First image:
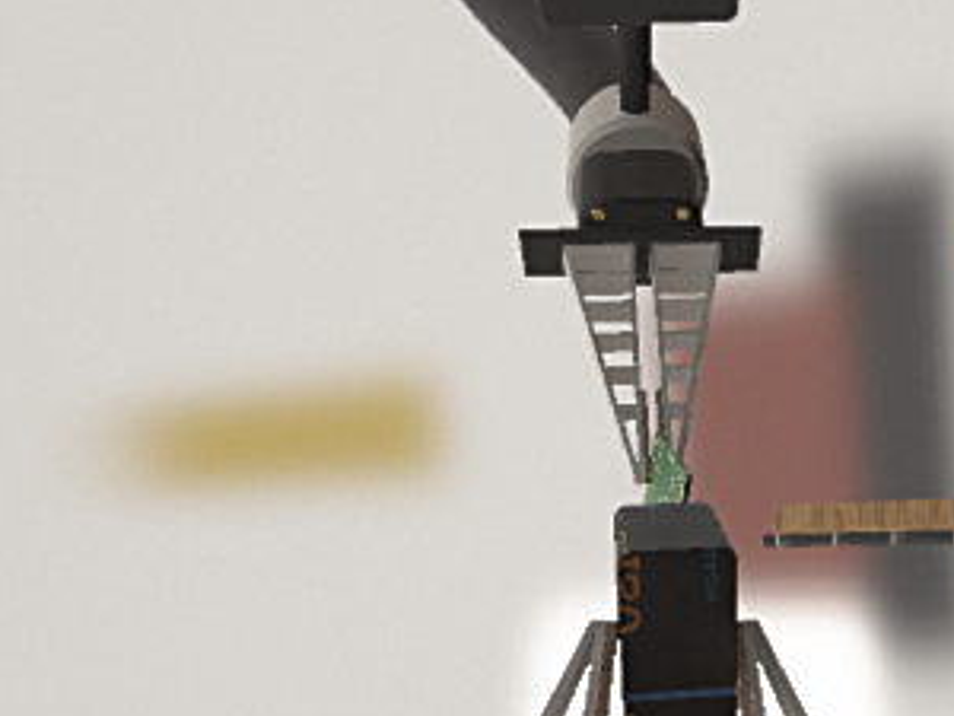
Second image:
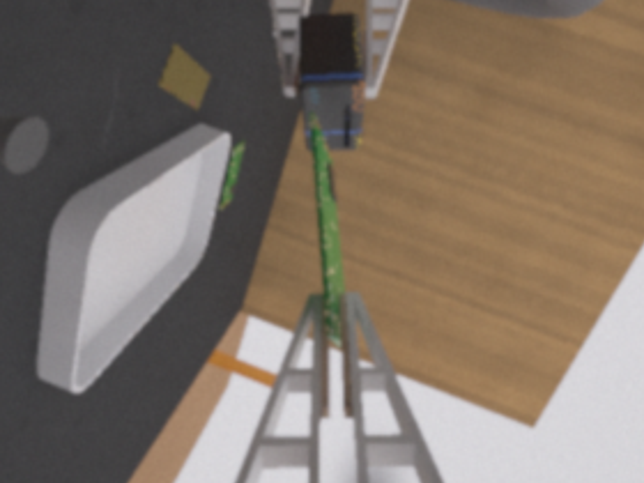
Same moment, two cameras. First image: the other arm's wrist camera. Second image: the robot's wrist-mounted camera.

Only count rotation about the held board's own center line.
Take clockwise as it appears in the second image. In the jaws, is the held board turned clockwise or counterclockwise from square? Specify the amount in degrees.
Counterclockwise, 11°
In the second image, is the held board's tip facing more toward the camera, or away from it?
Away
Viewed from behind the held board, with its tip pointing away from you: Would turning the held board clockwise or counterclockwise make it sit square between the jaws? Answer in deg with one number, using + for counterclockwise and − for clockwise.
-11
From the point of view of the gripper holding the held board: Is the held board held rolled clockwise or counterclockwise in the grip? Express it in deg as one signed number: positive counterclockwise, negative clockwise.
11
